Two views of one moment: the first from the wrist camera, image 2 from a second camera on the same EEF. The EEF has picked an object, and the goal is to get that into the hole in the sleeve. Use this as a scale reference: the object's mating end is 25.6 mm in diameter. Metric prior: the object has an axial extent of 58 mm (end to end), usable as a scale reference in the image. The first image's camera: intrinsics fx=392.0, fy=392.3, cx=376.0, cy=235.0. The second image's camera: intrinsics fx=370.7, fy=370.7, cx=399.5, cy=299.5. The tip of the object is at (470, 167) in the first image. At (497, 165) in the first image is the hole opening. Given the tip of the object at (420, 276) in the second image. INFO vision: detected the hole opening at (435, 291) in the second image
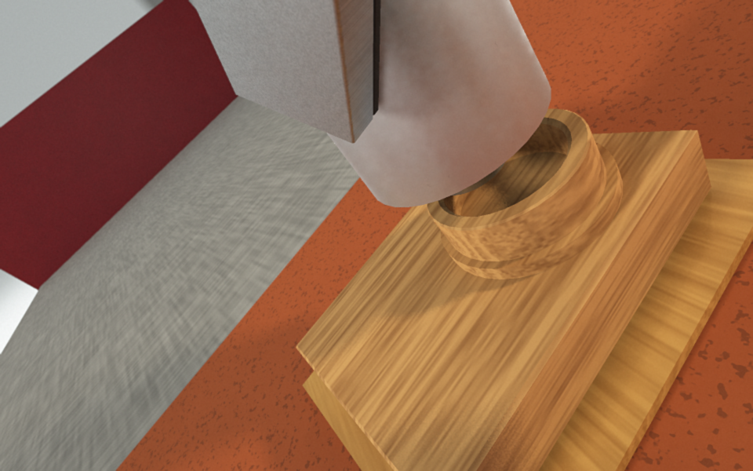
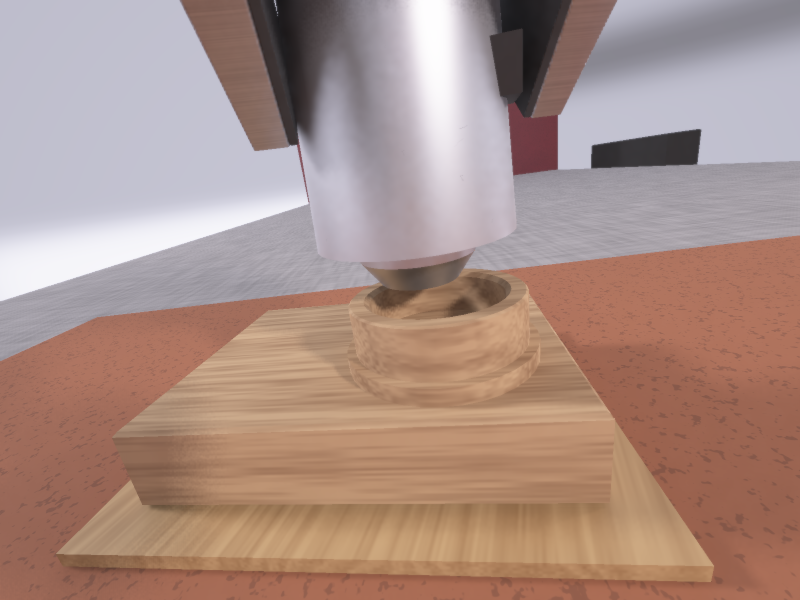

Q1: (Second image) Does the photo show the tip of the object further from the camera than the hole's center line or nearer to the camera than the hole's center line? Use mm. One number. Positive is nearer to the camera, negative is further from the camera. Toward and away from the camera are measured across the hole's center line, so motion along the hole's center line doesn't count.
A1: -5

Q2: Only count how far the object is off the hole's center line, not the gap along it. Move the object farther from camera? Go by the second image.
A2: No

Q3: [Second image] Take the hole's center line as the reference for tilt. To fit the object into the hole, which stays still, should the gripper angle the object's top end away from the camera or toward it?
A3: Angle the top end 2 degrees away from the camera.

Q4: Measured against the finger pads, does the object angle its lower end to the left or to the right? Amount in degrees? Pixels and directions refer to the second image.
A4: Right, 1 deg

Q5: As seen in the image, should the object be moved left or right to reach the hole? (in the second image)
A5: Right

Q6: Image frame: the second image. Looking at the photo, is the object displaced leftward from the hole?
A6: Yes
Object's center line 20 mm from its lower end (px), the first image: (425, 95)
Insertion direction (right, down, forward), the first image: [0.59, 0.64, 0.49]
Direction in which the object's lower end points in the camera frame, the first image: [0.57, 0.63, 0.52]
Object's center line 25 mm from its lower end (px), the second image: (405, 159)
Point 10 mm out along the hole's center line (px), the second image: (430, 245)
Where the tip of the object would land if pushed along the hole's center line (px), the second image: (421, 286)
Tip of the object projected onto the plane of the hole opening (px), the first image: (474, 174)

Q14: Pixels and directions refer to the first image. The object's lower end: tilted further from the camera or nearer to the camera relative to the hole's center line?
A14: Further

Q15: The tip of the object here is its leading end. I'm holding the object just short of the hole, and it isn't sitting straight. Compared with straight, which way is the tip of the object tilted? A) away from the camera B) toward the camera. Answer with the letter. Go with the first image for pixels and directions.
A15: A
